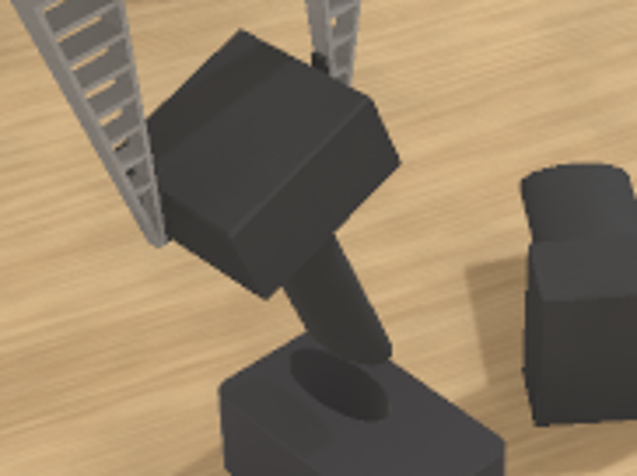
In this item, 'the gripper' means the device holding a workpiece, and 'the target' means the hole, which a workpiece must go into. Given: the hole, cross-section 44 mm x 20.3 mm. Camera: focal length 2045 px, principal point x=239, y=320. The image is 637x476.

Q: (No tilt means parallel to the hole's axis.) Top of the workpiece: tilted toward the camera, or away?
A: Toward
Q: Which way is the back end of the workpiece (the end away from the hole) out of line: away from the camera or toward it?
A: Toward it
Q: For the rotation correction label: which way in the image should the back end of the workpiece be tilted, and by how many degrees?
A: Right, 17°
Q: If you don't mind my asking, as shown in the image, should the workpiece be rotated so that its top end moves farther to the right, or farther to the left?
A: Its top end should move 17° farther to the right.
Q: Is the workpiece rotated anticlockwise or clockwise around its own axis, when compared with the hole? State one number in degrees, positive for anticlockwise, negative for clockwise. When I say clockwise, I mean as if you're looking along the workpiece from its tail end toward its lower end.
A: 0
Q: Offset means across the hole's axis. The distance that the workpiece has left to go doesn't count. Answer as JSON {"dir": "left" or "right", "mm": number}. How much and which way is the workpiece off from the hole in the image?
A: {"dir": "right", "mm": 2.6}
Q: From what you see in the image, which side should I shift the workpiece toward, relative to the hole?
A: The left
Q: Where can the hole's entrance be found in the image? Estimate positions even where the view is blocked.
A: x=338, y=384
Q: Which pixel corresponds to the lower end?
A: x=345, y=331
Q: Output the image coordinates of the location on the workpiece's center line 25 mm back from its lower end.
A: x=319, y=283
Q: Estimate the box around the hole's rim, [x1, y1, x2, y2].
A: [287, 348, 391, 421]
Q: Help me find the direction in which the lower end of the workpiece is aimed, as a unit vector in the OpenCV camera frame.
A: [0.35, 0.58, 0.74]
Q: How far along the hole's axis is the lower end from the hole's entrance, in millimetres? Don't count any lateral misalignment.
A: 23.3 mm
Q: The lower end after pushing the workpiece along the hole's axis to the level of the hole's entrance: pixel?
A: x=346, y=386
